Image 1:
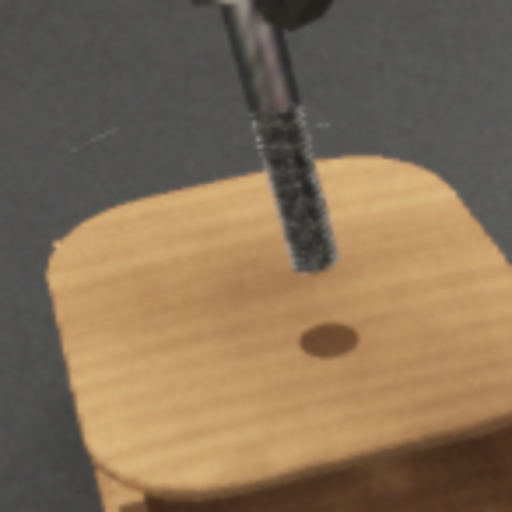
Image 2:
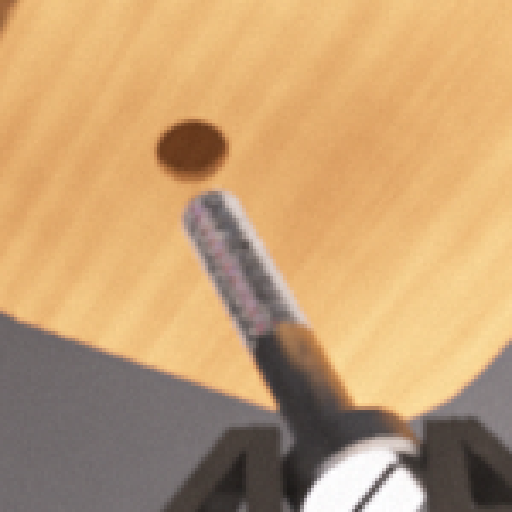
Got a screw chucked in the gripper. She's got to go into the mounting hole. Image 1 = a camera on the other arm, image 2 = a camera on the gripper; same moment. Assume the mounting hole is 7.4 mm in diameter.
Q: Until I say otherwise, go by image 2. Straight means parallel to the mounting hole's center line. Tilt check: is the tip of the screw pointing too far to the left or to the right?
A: left
